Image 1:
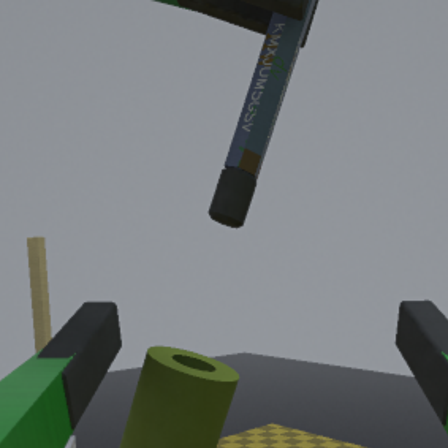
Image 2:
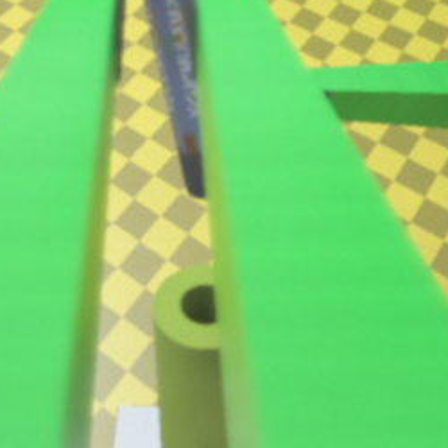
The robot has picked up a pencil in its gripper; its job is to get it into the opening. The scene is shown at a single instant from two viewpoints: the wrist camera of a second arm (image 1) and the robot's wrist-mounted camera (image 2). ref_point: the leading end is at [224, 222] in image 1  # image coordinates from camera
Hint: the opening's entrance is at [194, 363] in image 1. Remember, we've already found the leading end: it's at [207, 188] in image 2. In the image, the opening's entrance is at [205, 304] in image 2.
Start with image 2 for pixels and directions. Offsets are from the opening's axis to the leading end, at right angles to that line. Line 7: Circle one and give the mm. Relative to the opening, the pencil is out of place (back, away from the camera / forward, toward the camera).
Forward, toward the camera, 2.8 mm
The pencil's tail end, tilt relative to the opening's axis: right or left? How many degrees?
left, 9°
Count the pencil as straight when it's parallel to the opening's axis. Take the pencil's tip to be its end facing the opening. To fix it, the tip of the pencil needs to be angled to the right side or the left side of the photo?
It needs to be angled to the left side.
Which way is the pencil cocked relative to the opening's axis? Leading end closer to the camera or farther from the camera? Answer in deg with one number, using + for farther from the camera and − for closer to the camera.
1
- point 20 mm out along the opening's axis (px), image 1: [216, 290]
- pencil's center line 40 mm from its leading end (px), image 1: [276, 63]
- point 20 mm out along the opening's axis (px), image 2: [204, 238]
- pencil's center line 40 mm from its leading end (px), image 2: [172, 21]
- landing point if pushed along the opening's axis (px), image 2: [209, 313]
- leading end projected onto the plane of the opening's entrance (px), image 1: [183, 359]
